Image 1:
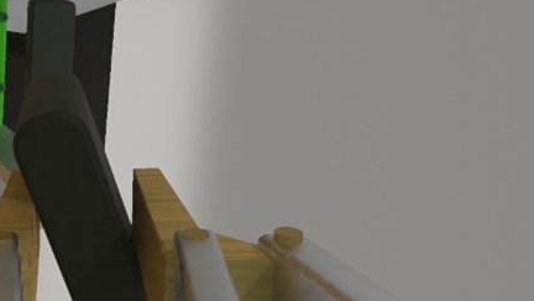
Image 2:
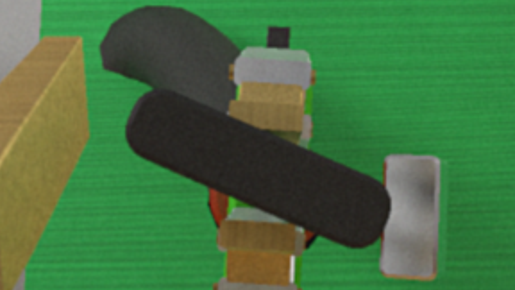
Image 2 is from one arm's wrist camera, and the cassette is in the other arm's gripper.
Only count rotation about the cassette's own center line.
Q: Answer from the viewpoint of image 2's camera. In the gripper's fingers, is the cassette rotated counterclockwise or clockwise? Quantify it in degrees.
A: clockwise, 19°
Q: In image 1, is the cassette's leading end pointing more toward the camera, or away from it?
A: away
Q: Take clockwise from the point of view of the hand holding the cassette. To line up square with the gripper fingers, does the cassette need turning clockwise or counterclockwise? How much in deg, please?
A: clockwise, 19°
